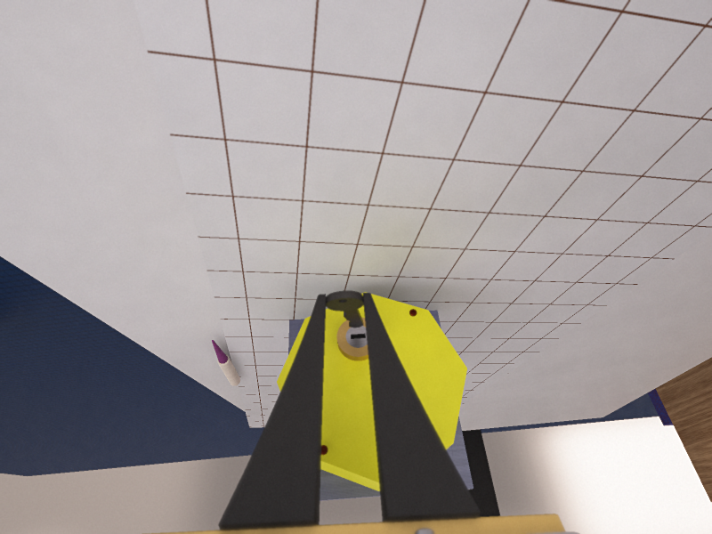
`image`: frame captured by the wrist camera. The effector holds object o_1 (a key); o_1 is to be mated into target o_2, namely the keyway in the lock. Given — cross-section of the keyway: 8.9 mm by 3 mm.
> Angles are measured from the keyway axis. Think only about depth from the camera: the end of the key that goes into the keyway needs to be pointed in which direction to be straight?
Toward the camera
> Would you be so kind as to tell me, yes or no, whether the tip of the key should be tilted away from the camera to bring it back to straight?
No
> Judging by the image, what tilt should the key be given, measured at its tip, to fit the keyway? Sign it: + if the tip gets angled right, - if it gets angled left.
-8°
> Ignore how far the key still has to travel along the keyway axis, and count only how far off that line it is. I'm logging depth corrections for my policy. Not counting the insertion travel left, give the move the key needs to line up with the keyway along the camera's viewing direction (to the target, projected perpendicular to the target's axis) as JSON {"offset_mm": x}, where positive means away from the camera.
{"offset_mm": -2}
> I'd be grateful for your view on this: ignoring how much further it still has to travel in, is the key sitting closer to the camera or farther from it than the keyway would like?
farther
